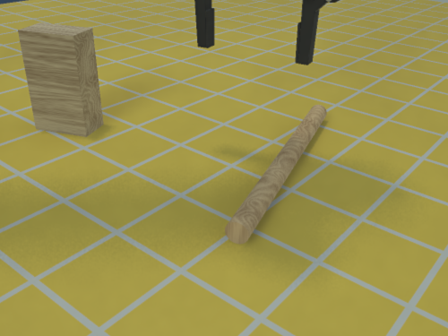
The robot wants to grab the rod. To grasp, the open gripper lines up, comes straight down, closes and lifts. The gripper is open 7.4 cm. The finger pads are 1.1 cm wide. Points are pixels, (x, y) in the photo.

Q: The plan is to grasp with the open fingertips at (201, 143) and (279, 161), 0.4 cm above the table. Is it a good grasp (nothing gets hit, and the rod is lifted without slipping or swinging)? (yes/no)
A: no
